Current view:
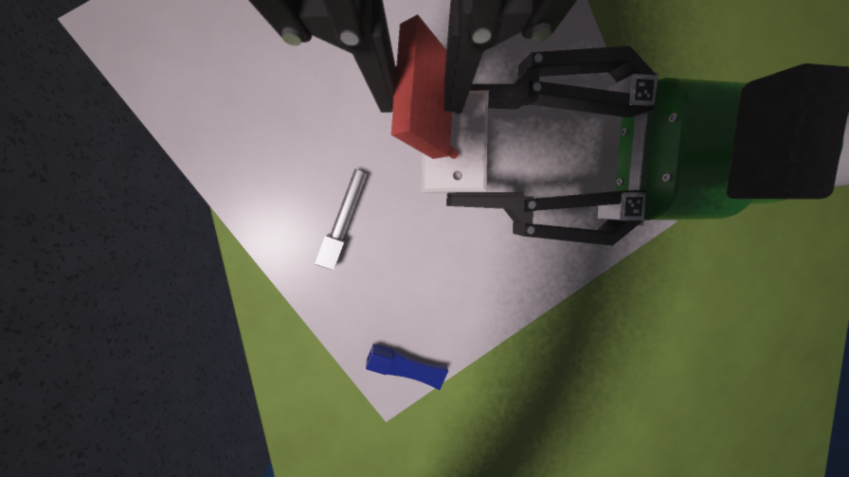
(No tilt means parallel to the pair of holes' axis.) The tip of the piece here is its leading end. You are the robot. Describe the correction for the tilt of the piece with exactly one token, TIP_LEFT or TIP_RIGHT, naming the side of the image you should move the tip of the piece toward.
TIP_LEFT
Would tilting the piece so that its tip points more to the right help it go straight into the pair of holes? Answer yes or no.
no
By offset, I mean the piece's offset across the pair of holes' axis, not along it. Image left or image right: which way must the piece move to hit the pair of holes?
Image right
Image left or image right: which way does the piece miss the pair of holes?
Image left
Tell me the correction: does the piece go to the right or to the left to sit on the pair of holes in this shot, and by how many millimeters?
To the right, 1 millimeter
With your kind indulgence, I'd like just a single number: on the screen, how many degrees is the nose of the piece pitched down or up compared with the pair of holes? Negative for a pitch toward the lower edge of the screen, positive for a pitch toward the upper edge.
-11°
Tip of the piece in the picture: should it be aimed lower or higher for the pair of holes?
higher
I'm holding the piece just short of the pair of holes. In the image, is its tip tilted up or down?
Down
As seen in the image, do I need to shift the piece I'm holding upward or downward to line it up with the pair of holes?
downward
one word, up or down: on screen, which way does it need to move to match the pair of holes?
down
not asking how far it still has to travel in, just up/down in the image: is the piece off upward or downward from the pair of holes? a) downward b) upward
b
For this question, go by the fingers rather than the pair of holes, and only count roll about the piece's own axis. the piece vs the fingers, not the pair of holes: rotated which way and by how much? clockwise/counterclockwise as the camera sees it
clockwise, 5°
